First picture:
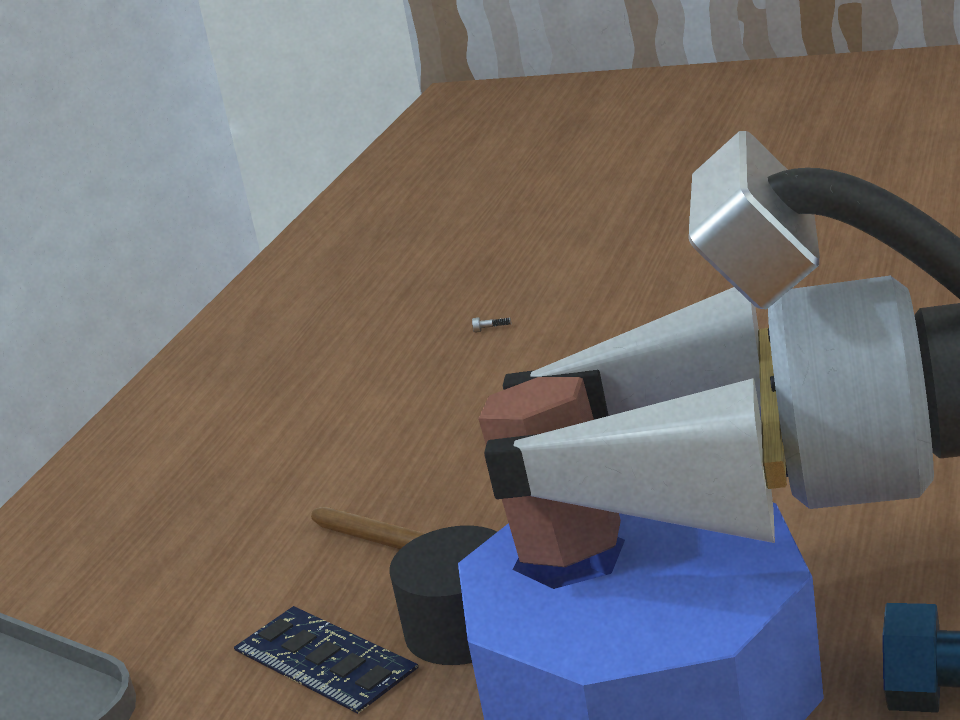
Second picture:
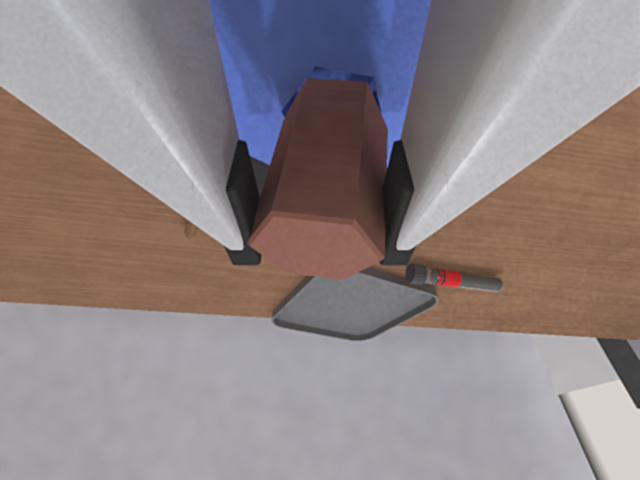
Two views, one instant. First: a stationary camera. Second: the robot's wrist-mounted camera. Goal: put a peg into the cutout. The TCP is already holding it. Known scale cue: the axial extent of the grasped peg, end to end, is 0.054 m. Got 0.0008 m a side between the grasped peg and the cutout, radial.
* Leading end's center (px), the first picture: (571, 543)
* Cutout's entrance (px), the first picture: (569, 554)
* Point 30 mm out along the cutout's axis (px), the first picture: (556, 479)
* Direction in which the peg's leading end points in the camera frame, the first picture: [0.27, 0.92, 0.28]
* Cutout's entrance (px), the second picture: (334, 119)
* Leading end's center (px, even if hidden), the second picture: (335, 122)
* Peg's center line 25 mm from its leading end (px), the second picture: (327, 173)
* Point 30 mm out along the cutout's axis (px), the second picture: (337, 171)
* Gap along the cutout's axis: 5 mm
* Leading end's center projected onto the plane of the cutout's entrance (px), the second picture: (334, 115)
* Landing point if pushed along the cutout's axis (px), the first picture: (573, 554)
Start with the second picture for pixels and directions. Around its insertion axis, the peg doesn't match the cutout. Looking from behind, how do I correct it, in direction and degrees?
Clockwise by 10°
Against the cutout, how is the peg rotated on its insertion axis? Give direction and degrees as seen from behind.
Anticlockwise 10°
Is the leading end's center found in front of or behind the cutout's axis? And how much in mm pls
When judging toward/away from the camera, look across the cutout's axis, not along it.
In front, 1 mm
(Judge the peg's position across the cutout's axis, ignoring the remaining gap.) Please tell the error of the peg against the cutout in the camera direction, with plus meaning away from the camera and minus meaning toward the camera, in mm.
-1 mm
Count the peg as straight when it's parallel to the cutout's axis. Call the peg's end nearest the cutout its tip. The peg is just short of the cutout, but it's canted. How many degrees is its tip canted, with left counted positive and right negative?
-9°
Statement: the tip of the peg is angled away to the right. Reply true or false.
true
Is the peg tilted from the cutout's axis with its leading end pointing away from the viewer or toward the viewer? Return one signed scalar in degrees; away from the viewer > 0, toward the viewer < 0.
-6
